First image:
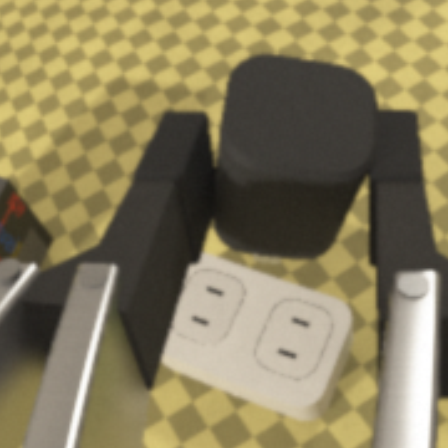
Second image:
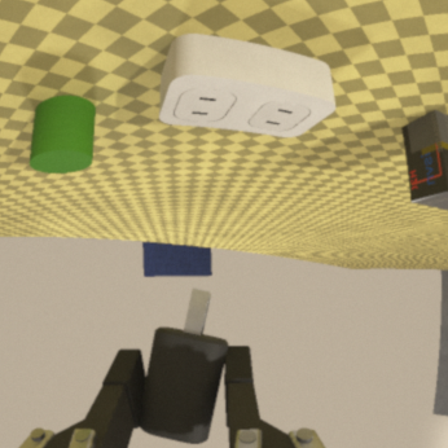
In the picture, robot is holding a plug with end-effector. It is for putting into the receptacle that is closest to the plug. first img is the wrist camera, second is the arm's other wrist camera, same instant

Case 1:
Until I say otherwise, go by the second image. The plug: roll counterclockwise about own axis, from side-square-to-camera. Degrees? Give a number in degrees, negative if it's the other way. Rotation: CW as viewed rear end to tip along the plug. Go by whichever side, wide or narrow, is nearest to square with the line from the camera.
+5
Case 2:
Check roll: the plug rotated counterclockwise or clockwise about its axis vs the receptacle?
Counterclockwise
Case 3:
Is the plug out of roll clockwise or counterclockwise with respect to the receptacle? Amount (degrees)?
Counterclockwise, 19 degrees
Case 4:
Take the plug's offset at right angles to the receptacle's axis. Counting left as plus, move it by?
-2.3 mm
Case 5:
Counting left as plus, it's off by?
2.3 mm
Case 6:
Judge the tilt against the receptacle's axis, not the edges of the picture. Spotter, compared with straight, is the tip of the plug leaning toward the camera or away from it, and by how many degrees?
Away from the camera, 4°
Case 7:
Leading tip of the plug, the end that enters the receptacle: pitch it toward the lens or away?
Toward the lens
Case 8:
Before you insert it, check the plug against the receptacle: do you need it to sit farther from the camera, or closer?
Farther
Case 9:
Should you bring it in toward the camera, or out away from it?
Out away from it
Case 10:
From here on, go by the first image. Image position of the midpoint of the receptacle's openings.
x=294, y=338
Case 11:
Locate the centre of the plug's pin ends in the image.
x=268, y=236
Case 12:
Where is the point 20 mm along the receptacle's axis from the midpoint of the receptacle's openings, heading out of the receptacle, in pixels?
x=287, y=317
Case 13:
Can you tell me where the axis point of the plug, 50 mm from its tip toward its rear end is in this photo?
x=297, y=128
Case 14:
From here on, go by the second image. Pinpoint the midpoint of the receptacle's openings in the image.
x=203, y=106
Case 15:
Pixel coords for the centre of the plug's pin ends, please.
x=202, y=290
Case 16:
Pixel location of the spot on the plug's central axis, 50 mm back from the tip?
x=177, y=416
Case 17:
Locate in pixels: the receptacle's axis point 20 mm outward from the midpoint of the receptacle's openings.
x=204, y=147
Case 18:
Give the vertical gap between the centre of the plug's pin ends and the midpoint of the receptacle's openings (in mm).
79.1 mm
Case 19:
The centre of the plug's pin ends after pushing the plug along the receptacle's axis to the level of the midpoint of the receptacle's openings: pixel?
x=198, y=104
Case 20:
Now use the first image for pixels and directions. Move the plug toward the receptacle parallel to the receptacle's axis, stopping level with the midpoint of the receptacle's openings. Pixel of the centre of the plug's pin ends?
x=299, y=344
